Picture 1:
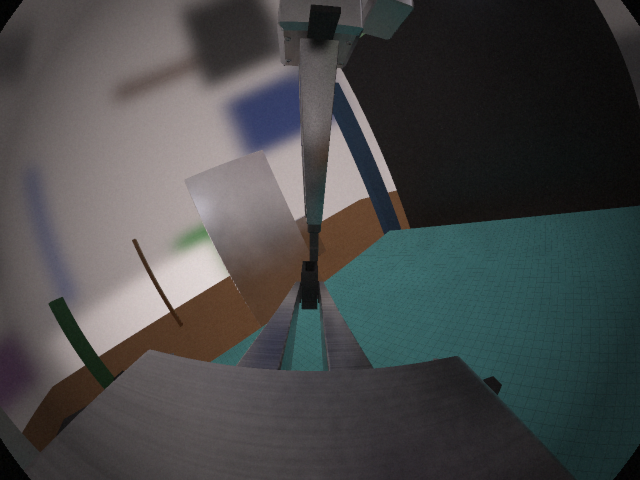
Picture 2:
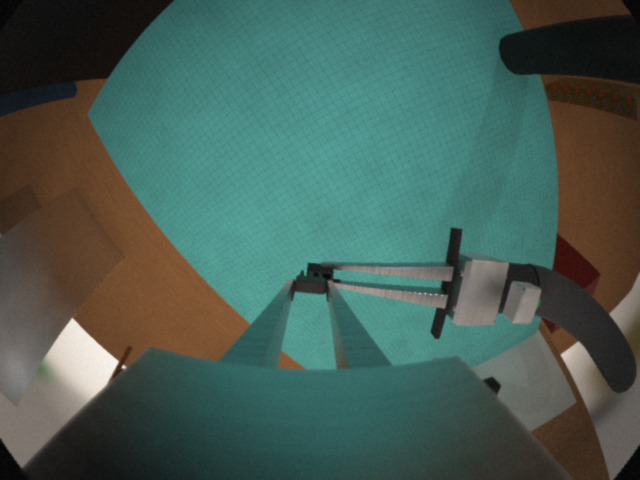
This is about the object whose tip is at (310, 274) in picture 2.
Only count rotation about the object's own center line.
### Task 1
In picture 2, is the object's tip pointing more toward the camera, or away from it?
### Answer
away
